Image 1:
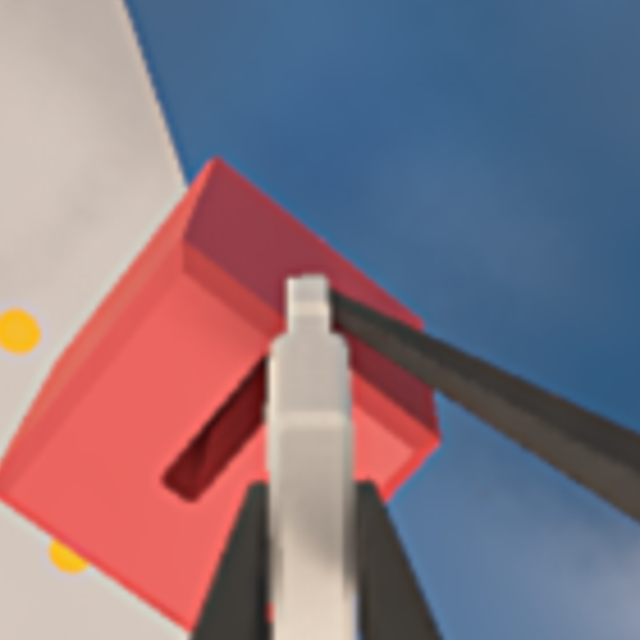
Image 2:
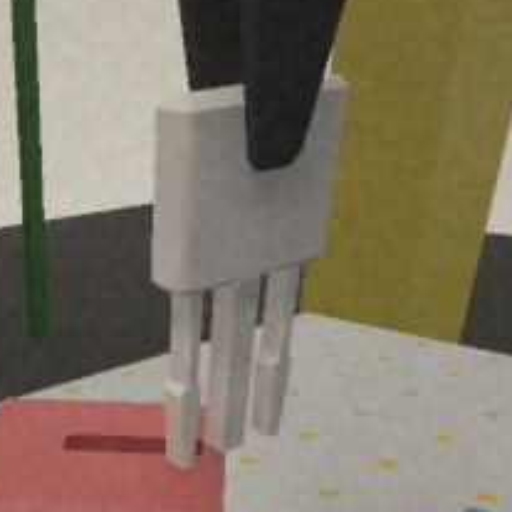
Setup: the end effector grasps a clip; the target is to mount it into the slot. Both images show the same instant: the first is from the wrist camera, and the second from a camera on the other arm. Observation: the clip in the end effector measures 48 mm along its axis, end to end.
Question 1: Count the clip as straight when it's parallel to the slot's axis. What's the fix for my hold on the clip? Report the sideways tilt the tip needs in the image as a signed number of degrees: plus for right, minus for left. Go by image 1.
2°
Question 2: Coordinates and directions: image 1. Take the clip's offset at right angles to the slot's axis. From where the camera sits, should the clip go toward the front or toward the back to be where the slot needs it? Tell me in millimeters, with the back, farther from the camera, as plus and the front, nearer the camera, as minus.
+11.5 mm
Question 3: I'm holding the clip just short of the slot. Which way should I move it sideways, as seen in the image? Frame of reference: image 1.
Left.
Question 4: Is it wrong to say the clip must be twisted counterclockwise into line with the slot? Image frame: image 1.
Yes
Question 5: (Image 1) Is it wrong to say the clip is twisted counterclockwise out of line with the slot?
No
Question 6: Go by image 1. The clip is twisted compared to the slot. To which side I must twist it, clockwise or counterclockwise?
Clockwise
